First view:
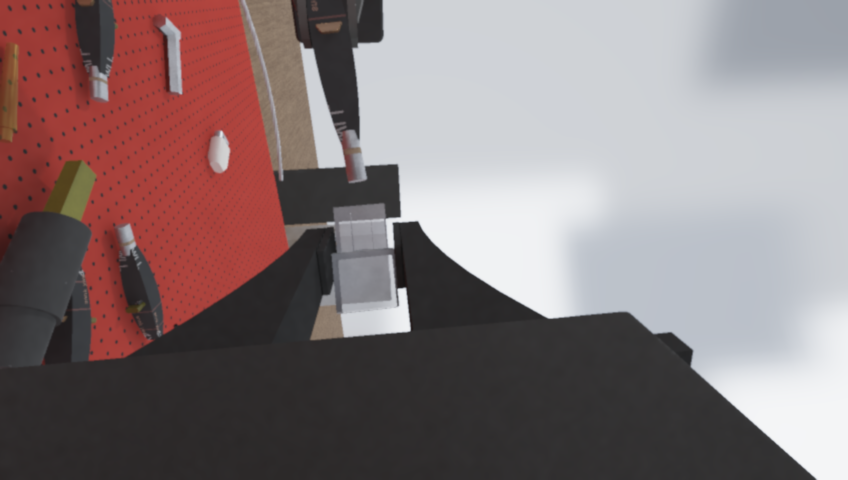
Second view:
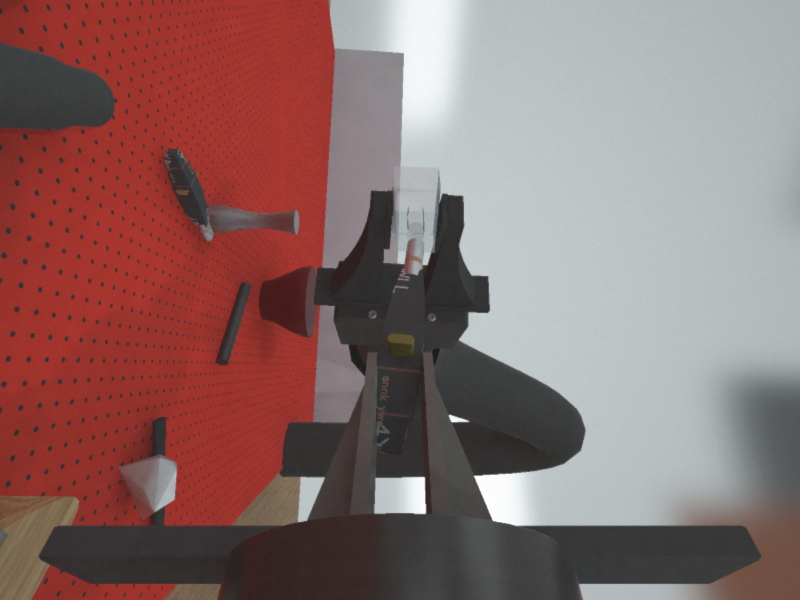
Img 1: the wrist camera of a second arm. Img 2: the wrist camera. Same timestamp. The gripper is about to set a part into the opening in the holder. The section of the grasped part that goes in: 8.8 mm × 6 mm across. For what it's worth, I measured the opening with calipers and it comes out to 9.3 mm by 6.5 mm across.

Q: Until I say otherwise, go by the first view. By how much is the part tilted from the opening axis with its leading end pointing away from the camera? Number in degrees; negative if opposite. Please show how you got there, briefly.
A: Leading end at [357, 180]
50 mm back along its center line: [328, 26]
If it were straight, that would be at [344, 40]
The difference has a component of 18.0 px towards the camera
At about 1.81 px/mm, that's 18.0 / 1.81 = 9.9 mm
Its tail end leans asin(9.9 / 50) = 11° that way, so its leading end points away from the camera
Answer: 11

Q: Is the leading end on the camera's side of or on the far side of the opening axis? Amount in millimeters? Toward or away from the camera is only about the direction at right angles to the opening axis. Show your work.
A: The first view: leading end at [357, 180], opening at [360, 211]
The second view: leading end at [415, 246], opening at [415, 232]
Let g be the gap along the axis, d the offset away from the first view's camera, and s the offset to the right in the first view
s ≈ 0.1 mm
In the first view it looks 10.2 mm out along the axis: 0.98 g - 0.21 d = 10.2
In the second view it looks 4.7 mm out along the axis: 0.57 g - 0.82 d + 0.02 s = 4.7
Solving: g = 10.8 mm, d = 1.8 mm
Answer: Far side, 1.8 mm

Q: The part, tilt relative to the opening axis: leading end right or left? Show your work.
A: Leading end at [357, 180]
50 mm back along its center line: [328, 26]
If it were straight, that would be at [344, 40]
The difference has a component of 14.1 px left
At about 3.04 px/mm, that's 14.1 / 3.04 = 4.6 mm
Its tail end leans asin(4.6 / 50) = 5° that way, so its leading end points right
Answer: Right

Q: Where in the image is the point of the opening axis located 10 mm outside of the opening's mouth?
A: [357, 181]

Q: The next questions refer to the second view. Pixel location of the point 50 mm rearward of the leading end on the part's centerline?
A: [399, 376]

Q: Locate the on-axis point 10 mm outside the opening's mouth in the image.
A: [415, 248]

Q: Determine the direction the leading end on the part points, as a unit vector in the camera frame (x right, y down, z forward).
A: [0.12, -0.82, 0.56]

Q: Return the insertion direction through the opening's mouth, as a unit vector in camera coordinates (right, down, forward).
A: [0.03, -0.69, 0.72]

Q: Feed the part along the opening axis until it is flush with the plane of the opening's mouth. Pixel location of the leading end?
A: [415, 228]

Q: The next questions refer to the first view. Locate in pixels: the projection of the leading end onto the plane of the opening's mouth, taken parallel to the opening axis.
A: [360, 212]

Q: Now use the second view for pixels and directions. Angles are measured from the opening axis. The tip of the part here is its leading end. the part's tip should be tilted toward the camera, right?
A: no

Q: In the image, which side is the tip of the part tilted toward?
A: Right
